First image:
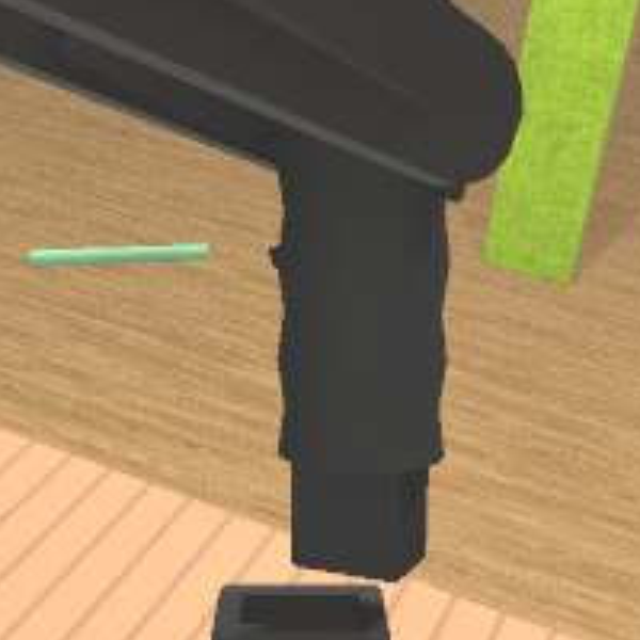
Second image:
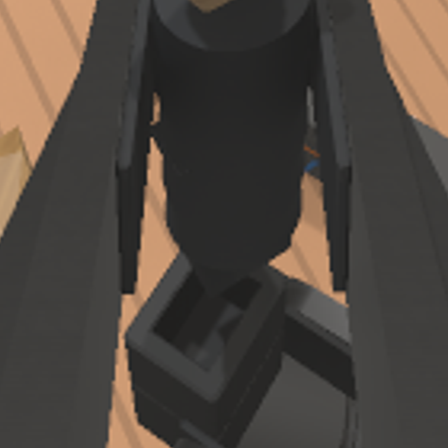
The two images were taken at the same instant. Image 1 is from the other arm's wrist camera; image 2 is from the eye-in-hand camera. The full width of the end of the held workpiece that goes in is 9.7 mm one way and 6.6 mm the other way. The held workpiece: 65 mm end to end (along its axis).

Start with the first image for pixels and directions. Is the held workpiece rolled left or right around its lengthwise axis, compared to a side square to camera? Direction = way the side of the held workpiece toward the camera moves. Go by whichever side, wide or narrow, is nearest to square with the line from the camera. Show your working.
Across its tip, its midline runs from (310, 555) to (409, 571)
Square to the camera, that would run from (304, 562) to (413, 564)
So it's rolled about 23° left
=> left
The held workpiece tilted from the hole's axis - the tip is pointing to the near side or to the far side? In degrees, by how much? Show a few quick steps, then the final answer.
If it were straight, the held workpiece would be seen about 70° from end-on
It's seen about 70° from end-on
Its rear end leans 70 - 70 = 0°
=> 0°
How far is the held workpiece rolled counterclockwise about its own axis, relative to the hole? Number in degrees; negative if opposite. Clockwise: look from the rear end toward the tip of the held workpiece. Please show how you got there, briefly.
Across its tip, its midline runs from (310, 555) to (409, 571)
Matched to the hole, that would run from (304, 563) to (413, 563)
So it's rolled about 26° clockwise
=> -26
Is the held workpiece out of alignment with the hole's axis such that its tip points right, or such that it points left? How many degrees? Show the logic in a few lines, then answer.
Tip at (358, 563)
30 mm back along its center line: (363, 204)
If it were straight, that would be at (363, 204)
The difference has a component of 0.1 px left
At about 12.71 px/mm, that's 0.1 / 12.71 = 0.0 mm
Its rear end leans asin(0.0 / 30) = 0° that way
=> 0°
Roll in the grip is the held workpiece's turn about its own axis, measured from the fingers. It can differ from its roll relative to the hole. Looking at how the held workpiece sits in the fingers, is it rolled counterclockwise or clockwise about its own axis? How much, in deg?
31° counterclockwise
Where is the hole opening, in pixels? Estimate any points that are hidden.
(300, 607)
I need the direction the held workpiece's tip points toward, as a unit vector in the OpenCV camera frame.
[0.00, 0.97, 0.25]
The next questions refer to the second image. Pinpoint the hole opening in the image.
(207, 305)
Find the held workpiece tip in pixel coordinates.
(234, 248)
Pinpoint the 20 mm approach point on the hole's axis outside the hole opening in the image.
(203, 212)
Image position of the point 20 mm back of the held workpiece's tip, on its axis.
(233, 149)
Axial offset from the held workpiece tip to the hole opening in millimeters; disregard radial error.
4.1 mm
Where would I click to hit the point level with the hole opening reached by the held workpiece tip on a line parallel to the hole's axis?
(234, 266)
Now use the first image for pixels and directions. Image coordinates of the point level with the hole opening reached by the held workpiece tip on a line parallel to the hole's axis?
(358, 608)
